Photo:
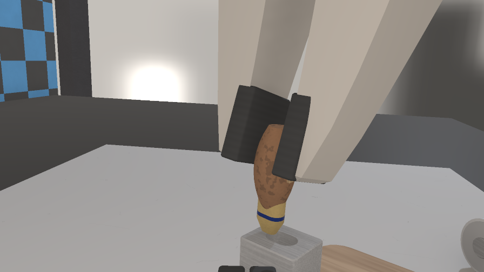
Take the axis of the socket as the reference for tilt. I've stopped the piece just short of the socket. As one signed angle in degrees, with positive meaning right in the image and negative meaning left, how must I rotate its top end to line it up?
-2.1°
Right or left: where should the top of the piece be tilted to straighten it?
left
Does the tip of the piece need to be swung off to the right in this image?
Yes.
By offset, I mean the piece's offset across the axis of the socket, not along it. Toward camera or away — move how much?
3 mm toward the camera.
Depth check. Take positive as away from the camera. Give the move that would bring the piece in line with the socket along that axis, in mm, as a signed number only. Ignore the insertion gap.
-3
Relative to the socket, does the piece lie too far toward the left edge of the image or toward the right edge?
It lies too far toward the left edge.
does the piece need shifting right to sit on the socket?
yes
